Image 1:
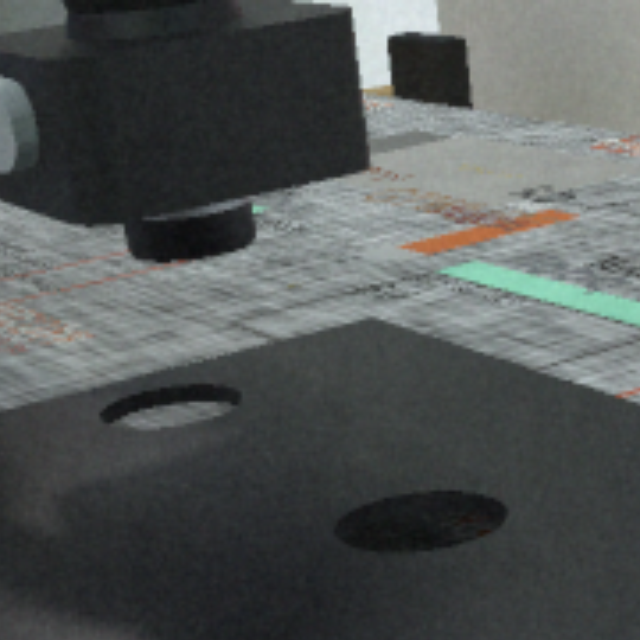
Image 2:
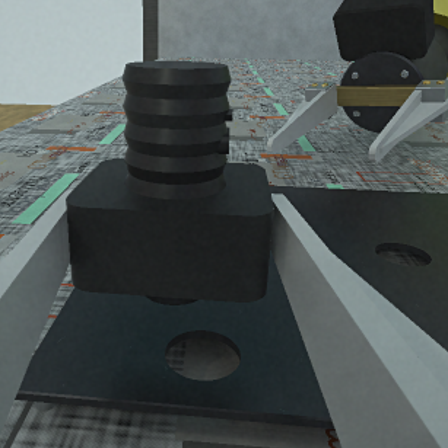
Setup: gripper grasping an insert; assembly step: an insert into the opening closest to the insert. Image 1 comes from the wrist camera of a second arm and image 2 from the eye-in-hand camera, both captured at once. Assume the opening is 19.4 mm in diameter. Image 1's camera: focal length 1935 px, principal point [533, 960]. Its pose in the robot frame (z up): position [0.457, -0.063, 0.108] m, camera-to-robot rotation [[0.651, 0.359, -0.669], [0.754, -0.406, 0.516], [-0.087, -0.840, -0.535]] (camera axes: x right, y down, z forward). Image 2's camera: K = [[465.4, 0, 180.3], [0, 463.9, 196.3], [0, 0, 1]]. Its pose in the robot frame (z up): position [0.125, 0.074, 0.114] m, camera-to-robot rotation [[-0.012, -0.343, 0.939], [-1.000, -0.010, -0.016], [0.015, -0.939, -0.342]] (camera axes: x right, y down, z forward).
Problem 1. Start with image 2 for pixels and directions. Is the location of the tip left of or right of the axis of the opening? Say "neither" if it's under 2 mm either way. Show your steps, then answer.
Tip at [174, 286], opening at [202, 353]
Gap along the axis ≈ 19.3 mm
Pushed straight in, it lands at [173, 352]
Its miss has a component of 29.0 px left
Scale that way ≈ 3.91 px/mm
Offset = 29.0 / 3.91 = 7.4 mm
Answer: Left
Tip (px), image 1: [193, 247]
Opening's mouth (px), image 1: [171, 405]
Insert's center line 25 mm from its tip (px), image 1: [157, 40]
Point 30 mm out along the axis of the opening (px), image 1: [127, 172]
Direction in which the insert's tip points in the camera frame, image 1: [0.09, 0.84, 0.54]
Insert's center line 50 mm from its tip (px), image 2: [176, 74]
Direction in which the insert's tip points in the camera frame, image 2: [-0.01, 0.94, 0.34]
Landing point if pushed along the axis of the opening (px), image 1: [218, 392]

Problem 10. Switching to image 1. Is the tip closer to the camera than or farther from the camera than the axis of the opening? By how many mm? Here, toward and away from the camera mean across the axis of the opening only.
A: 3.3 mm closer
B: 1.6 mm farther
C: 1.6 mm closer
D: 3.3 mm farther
D

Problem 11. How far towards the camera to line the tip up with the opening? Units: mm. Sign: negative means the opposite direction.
3.3
